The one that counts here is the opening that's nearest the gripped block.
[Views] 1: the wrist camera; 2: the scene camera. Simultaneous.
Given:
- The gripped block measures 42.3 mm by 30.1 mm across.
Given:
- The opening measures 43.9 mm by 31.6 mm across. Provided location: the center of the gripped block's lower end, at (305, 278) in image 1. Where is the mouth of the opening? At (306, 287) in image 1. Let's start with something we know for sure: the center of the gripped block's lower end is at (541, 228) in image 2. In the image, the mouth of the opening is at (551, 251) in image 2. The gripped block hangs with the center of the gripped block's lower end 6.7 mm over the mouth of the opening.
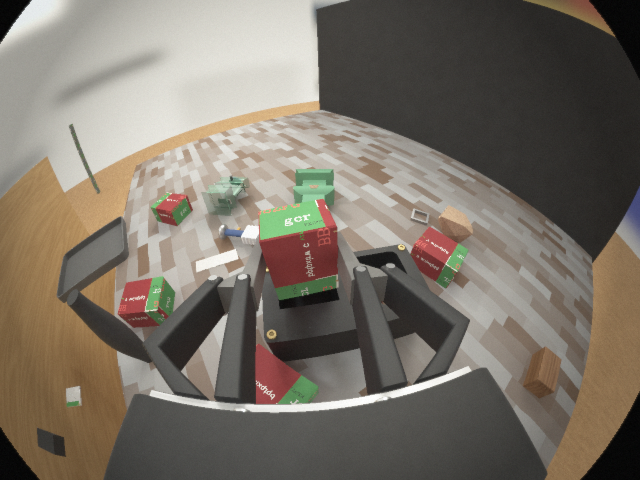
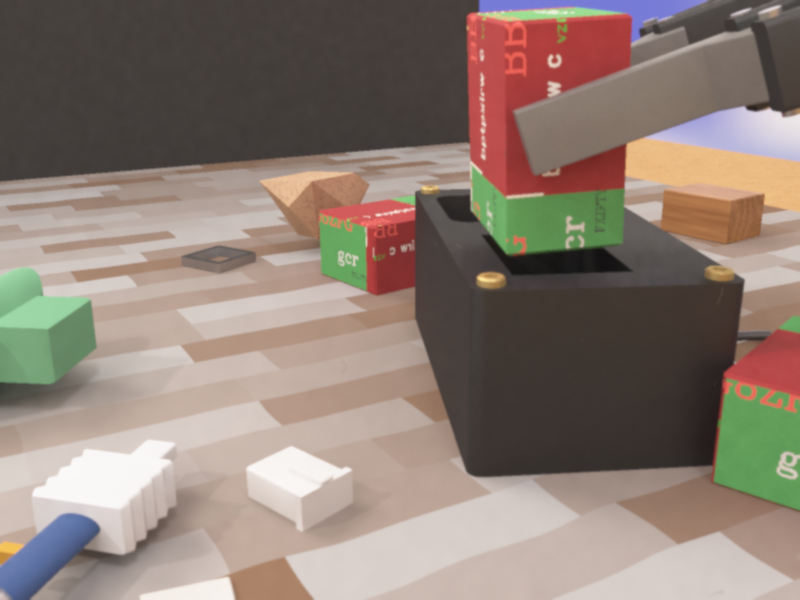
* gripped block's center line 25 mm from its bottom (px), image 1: (300, 255)
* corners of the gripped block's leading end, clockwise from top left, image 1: (276, 270), (327, 259), (336, 287), (280, 299)
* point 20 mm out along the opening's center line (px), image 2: (555, 180)
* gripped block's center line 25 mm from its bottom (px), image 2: (541, 137)
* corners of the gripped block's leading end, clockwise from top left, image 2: (475, 213), (567, 205), (617, 245), (509, 255)
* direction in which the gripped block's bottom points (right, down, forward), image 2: [0.05, 0.93, 0.36]
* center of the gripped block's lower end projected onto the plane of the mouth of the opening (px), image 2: (540, 252)
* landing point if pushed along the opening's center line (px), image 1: (305, 283)

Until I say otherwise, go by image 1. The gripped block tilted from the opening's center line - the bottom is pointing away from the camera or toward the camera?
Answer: toward

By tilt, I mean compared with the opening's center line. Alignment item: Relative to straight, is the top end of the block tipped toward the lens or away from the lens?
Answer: The top end is tipped 3° away from the lens.

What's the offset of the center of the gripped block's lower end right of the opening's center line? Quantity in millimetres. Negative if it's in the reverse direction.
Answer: 0

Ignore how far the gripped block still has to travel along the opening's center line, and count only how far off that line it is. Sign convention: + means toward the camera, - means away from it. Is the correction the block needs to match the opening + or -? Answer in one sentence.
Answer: The correction is +.

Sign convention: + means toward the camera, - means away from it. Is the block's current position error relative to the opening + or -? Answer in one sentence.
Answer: The error is -.

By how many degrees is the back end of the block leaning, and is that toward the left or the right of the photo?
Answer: 3°, toward the left.

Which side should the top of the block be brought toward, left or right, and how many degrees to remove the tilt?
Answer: Right, 3°

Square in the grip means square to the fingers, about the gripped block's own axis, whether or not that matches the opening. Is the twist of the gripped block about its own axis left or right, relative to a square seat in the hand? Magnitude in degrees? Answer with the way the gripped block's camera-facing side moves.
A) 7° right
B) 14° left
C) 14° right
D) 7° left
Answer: A

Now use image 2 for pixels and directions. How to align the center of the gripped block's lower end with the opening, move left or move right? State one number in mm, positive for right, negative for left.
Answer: +3

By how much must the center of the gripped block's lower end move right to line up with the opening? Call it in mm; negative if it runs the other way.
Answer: +3
